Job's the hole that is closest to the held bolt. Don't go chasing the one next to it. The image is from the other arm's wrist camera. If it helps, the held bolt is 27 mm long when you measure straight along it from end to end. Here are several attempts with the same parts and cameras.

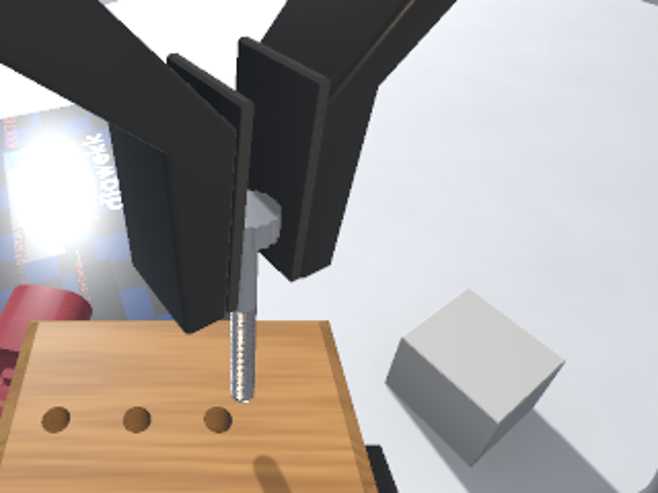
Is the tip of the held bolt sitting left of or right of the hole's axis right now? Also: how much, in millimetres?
right, 2.7 mm
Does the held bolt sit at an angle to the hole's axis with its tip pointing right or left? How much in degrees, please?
right, 3 degrees

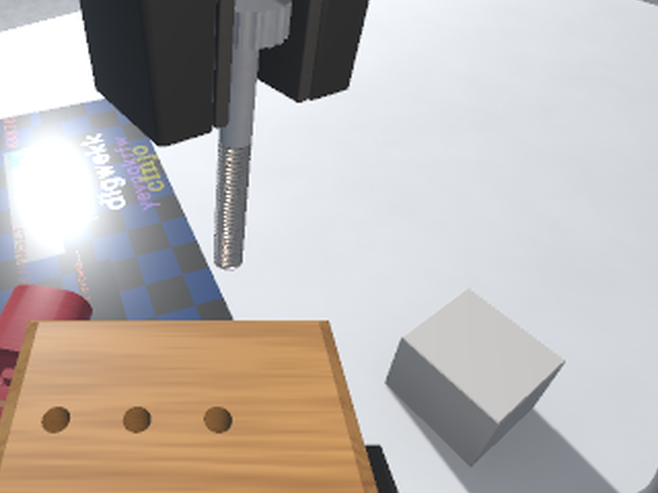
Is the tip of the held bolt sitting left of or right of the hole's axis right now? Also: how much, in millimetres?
0.0 mm
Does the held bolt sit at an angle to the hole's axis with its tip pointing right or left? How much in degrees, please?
0 degrees

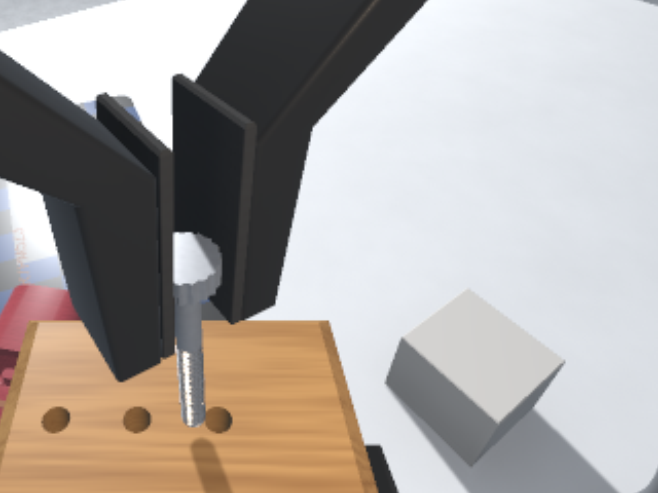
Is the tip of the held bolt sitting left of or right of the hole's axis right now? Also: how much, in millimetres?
left, 3.0 mm
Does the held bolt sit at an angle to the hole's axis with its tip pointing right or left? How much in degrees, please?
right, 3 degrees

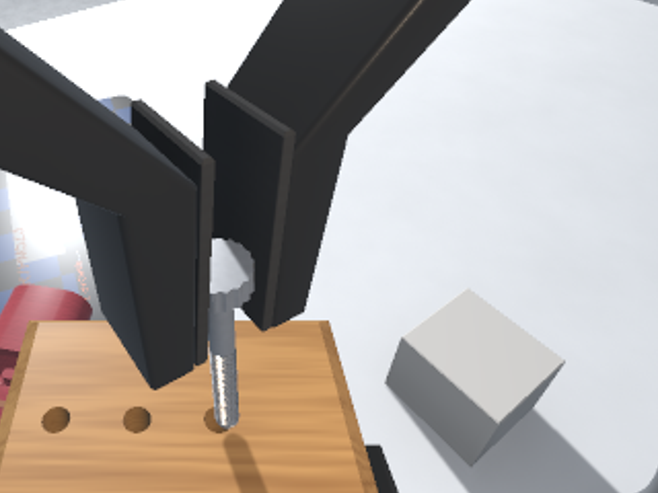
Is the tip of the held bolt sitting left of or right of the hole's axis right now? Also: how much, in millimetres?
right, 1.1 mm
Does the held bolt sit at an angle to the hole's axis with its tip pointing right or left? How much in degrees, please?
right, 5 degrees
